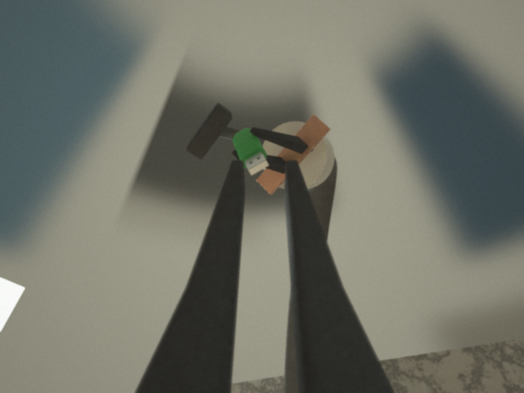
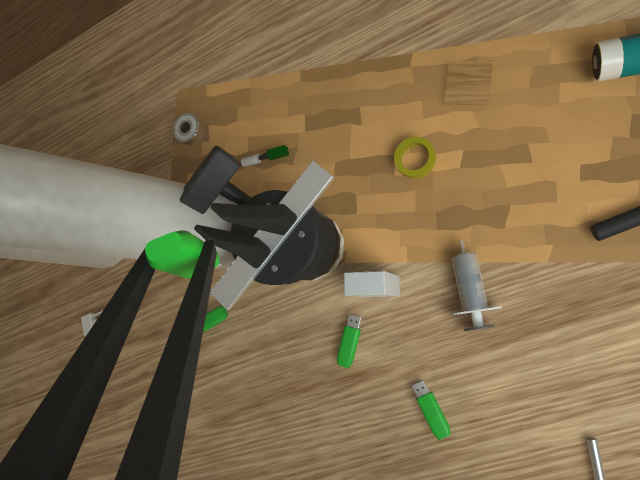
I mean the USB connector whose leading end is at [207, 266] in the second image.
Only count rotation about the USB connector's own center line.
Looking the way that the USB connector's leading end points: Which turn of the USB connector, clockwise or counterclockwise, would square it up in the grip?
Clockwise

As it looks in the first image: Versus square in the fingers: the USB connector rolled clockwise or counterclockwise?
Clockwise
